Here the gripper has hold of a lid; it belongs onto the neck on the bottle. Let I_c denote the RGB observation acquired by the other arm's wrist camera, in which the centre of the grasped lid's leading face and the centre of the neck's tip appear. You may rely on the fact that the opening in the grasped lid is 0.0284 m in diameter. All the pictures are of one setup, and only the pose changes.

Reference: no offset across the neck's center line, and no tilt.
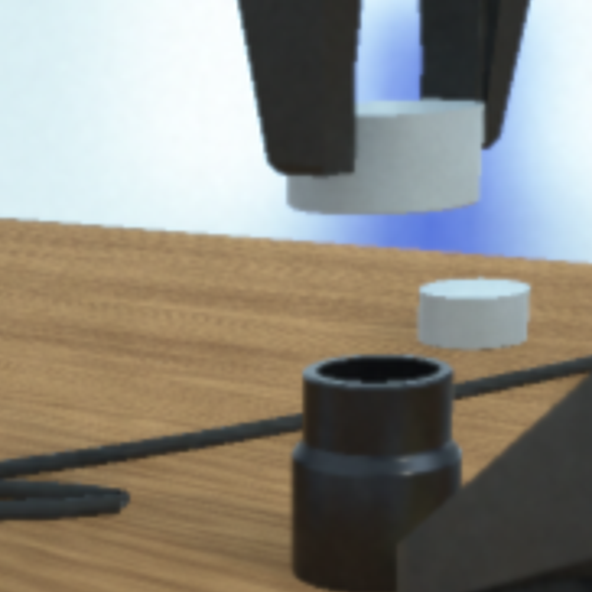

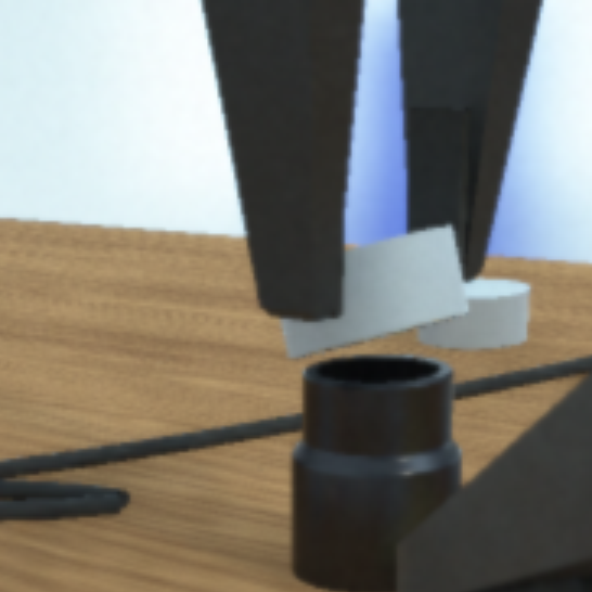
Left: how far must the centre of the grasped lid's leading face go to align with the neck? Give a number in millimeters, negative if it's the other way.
-0.1
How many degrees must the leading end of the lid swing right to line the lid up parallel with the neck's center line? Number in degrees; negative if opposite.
-13
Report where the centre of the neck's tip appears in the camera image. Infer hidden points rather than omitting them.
(378, 369)
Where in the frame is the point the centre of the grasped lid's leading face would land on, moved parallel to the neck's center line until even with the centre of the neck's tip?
(377, 365)
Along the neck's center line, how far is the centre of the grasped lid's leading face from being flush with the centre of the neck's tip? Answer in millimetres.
5.1 mm

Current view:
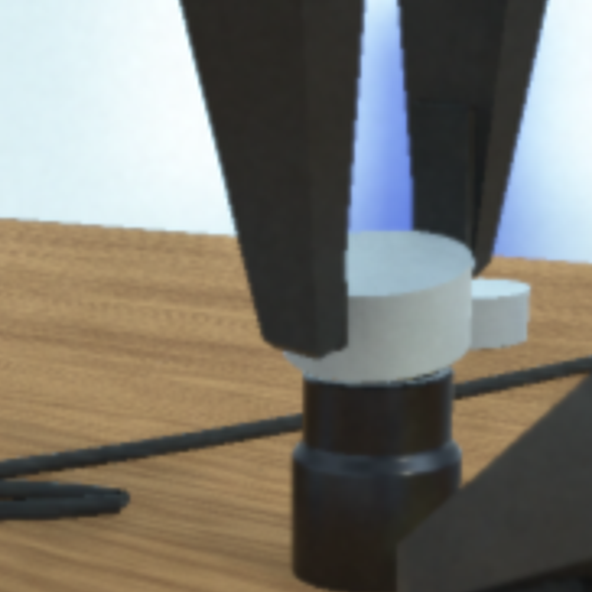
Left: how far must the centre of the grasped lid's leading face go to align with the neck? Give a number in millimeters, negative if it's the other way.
-0.5
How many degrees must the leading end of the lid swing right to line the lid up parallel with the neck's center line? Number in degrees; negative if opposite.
-1
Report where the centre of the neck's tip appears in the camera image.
(378, 369)
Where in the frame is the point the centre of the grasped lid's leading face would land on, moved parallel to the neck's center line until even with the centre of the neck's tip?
(375, 371)
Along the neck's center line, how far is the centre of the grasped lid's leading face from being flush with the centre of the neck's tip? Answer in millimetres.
4.6 mm

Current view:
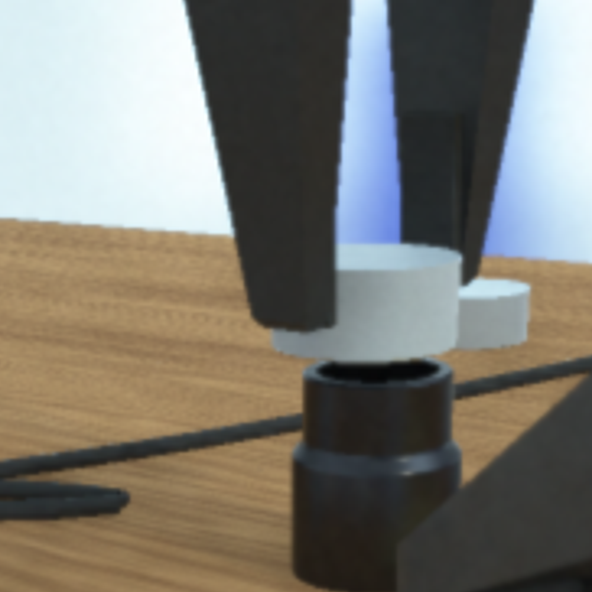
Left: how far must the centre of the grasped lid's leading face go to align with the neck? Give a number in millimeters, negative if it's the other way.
-2.8
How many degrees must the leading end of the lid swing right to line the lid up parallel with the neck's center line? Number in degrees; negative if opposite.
1
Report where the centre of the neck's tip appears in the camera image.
(378, 369)
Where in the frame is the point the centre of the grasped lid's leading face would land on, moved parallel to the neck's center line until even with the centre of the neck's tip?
(362, 369)
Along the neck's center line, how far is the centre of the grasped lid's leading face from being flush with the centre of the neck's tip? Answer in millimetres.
4.5 mm

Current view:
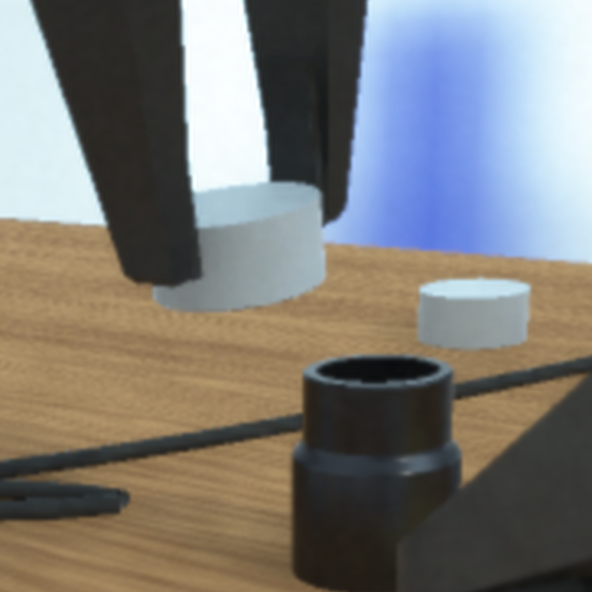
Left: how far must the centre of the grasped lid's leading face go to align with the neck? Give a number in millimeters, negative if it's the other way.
-25.4
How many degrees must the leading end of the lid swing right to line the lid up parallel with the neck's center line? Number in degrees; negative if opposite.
-5
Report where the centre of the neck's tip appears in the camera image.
(378, 369)
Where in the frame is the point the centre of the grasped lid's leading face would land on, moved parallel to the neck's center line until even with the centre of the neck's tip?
(240, 351)
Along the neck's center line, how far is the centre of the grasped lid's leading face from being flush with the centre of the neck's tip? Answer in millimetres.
12.1 mm

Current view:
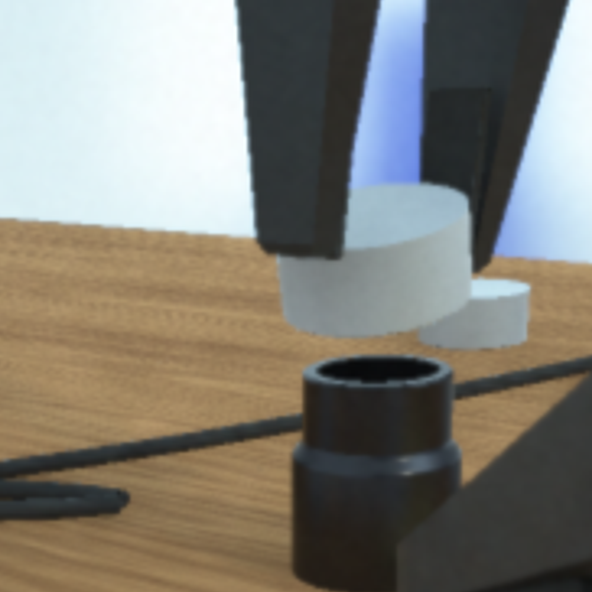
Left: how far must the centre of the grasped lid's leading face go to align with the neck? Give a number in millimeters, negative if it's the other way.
-0.5
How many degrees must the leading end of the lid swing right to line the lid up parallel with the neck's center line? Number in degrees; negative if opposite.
-5
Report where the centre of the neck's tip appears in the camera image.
(378, 369)
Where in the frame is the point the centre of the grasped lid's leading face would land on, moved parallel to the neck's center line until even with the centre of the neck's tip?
(374, 373)
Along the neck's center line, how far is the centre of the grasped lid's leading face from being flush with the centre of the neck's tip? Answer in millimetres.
12.4 mm

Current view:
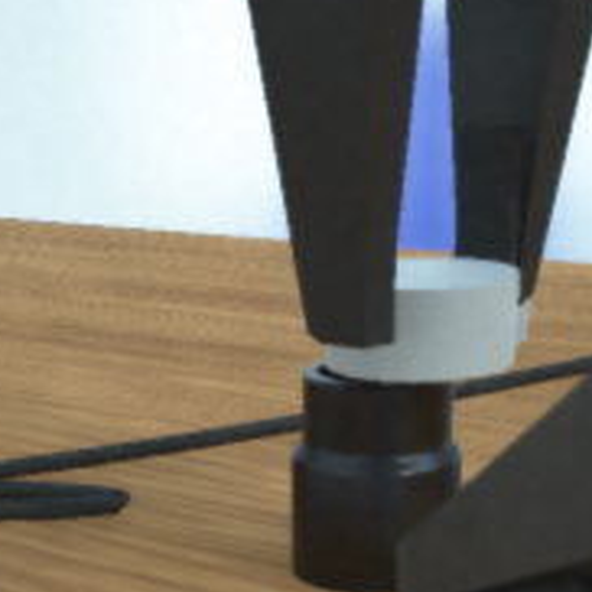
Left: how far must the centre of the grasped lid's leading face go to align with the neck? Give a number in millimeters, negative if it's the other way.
7.0
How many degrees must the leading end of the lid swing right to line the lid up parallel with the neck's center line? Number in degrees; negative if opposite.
0
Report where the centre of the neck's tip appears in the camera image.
(378, 369)
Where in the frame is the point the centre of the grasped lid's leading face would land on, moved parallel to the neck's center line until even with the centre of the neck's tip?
(417, 375)
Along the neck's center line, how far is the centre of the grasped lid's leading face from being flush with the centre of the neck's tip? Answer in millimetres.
2.4 mm

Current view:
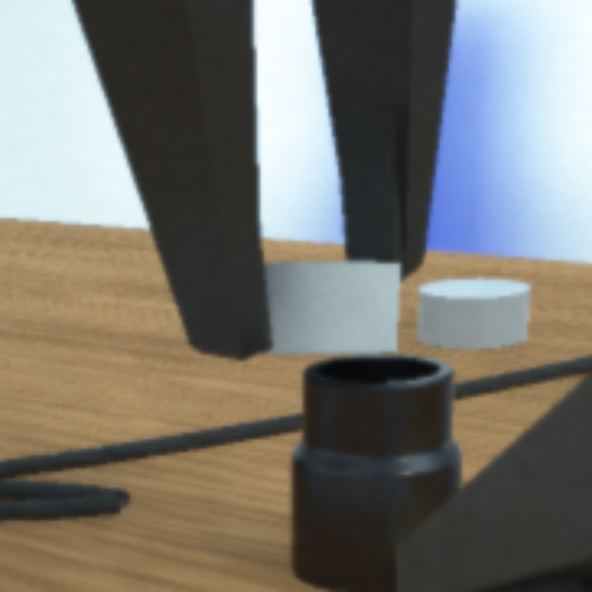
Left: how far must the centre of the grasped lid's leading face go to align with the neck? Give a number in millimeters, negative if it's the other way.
-13.1
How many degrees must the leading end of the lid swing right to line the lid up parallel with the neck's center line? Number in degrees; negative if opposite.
2
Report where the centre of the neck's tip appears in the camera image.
(378, 369)
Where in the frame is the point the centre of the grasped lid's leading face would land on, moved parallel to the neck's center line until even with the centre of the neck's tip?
(304, 368)
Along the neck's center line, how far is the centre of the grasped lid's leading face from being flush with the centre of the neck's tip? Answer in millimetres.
3.1 mm
